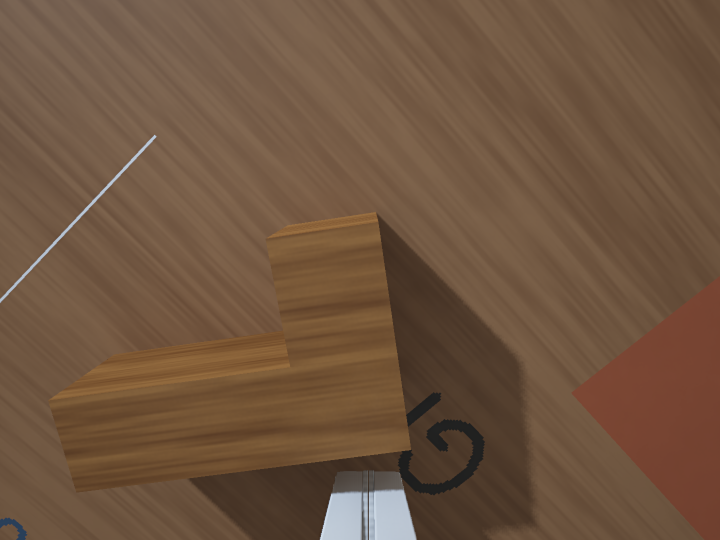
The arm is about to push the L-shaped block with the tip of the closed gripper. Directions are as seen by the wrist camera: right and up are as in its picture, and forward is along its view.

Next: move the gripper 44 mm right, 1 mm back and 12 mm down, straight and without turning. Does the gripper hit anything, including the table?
No

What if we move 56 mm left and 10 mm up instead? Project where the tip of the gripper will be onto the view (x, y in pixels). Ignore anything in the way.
(157, 438)
